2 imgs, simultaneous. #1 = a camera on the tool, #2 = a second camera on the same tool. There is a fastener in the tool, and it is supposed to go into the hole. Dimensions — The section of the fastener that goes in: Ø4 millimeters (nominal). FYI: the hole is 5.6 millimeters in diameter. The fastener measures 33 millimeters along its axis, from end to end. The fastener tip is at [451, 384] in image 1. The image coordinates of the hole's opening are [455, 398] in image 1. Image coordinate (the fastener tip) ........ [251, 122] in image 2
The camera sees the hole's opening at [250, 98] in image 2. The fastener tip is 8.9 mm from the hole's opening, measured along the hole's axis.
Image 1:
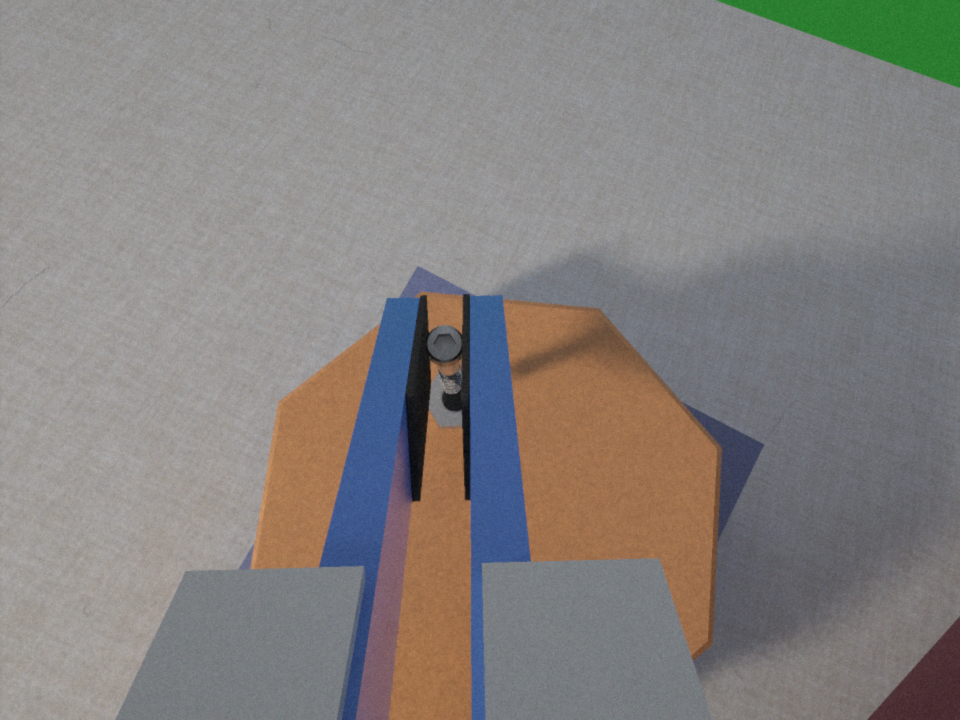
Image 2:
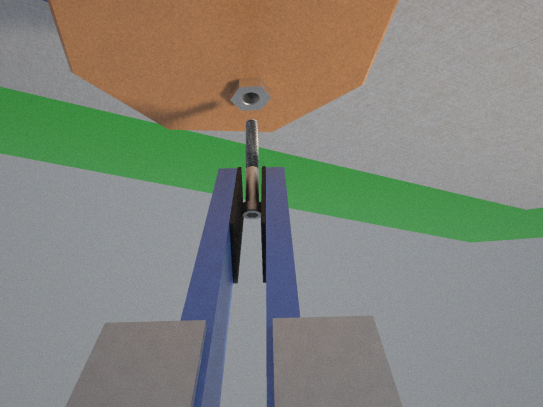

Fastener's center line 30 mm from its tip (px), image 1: [445, 347]
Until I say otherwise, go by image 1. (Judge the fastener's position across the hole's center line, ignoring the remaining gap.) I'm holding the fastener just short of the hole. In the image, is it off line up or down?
up
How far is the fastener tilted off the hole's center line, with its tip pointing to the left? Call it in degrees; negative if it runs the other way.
2
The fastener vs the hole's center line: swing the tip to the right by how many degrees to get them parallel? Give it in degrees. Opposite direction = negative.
2
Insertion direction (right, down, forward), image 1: [0.04, 0.23, 0.97]
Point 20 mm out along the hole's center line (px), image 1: [447, 378]
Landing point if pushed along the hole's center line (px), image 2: [250, 101]
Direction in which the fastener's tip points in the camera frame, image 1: [0.00, 0.23, 0.97]
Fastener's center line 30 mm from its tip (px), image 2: [252, 206]
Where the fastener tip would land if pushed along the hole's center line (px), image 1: [455, 393]
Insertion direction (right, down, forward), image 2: [-0.06, -0.87, 0.48]
